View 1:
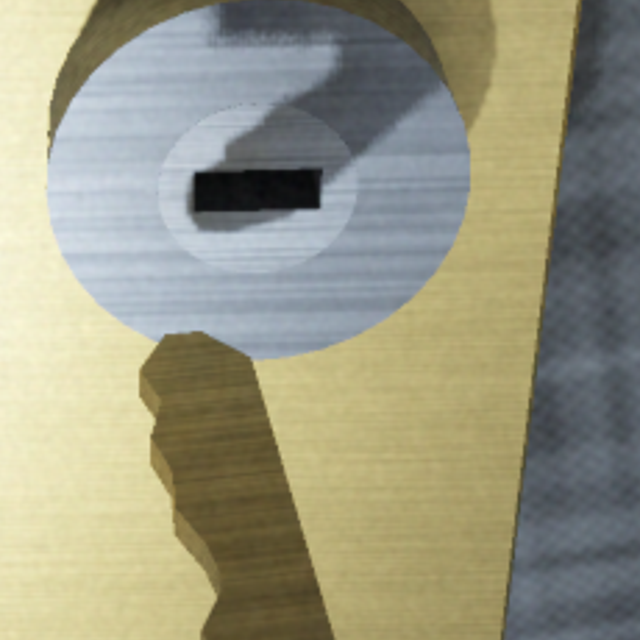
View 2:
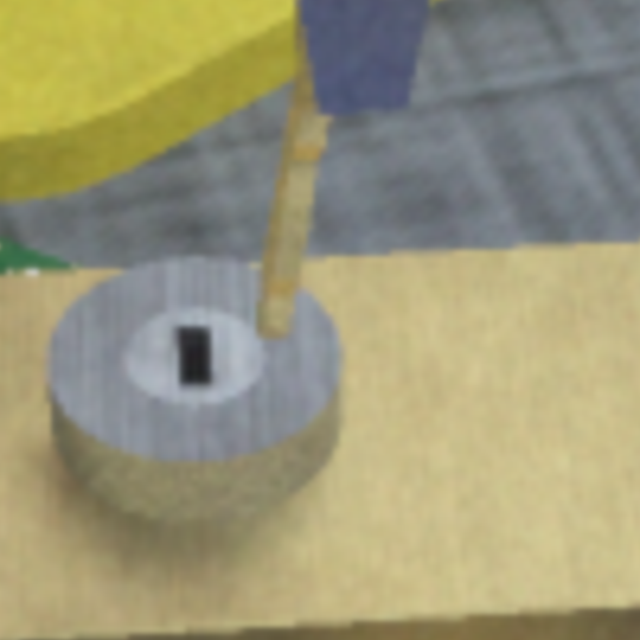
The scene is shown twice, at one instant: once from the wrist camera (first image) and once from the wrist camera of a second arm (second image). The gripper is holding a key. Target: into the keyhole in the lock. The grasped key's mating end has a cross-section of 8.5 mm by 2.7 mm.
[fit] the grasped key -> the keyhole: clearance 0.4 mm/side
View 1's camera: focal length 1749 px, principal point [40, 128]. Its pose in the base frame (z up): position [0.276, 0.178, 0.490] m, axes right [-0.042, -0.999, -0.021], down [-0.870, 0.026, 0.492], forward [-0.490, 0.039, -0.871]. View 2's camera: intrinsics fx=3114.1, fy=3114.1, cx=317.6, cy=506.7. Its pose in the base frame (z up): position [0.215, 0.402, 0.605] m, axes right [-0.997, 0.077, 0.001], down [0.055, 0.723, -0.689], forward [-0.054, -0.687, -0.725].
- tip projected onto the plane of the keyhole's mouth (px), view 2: [271, 392]
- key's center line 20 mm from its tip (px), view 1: [241, 578]

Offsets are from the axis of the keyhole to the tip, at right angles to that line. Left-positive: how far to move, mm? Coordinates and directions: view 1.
-6.7 mm

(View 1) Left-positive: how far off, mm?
6.7 mm
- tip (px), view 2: [270, 331]

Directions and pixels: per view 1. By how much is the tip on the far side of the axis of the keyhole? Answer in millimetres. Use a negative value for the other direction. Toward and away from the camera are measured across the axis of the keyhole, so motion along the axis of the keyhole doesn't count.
6.9

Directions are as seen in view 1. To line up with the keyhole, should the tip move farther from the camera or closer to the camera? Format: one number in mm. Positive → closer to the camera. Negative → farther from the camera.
6.9

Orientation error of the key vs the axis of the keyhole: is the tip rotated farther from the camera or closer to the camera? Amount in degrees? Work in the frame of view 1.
closer, 11°

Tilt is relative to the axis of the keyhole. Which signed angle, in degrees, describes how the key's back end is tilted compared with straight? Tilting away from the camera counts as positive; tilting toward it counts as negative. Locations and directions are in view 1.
+11°
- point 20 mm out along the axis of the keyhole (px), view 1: [285, 356]
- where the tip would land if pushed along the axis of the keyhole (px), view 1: [176, 278]
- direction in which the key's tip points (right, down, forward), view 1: [-0.12, -0.62, 0.77]
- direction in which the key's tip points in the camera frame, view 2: [-0.16, 0.78, 0.61]
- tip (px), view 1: [182, 346]
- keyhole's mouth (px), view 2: [194, 356]
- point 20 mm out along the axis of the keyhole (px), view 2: [189, 210]
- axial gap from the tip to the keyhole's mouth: 8.5 mm
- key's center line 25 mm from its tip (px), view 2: [309, 119]

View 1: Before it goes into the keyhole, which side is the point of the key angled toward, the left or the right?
It's angled toward the left.

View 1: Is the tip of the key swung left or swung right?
It's swung left.
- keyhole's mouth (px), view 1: [257, 190]

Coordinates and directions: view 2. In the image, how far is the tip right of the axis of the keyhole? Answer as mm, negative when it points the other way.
7.8

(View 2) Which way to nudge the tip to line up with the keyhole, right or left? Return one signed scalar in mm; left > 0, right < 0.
7.8
